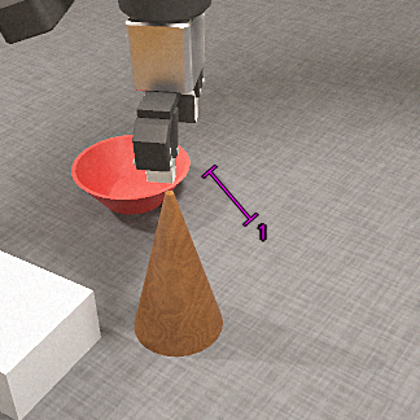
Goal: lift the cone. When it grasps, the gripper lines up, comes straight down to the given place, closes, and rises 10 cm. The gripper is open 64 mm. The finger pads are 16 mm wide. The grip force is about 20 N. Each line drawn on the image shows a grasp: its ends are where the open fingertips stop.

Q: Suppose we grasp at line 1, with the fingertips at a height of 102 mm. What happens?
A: The fingers miss it, and close on air.
